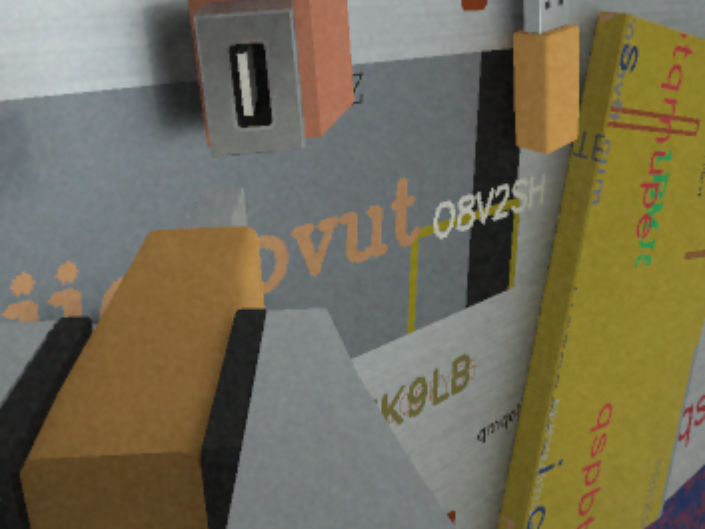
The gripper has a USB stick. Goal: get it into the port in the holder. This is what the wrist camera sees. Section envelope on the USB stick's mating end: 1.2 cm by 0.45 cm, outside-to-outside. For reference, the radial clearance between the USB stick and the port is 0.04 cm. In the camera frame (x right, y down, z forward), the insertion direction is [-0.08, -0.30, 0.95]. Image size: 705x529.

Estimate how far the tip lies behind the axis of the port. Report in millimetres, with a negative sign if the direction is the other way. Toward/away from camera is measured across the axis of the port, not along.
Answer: 8.1
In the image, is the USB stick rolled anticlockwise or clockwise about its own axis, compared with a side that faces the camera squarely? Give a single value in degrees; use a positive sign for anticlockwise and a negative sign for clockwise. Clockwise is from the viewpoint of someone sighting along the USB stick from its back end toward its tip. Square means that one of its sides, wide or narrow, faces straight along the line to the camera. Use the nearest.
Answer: 21.3
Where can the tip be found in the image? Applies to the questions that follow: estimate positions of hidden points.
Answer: (227, 239)
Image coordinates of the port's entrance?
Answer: (250, 85)
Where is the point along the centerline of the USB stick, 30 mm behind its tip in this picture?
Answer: (166, 425)
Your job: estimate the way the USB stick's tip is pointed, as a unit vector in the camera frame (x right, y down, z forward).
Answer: [-0.03, -0.30, 0.95]
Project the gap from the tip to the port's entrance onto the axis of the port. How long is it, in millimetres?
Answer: Can't tell exactly when looking along the axis: about 31 to 43 mm. A look from the side would help.
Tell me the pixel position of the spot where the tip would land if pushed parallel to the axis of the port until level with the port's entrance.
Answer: (248, 138)
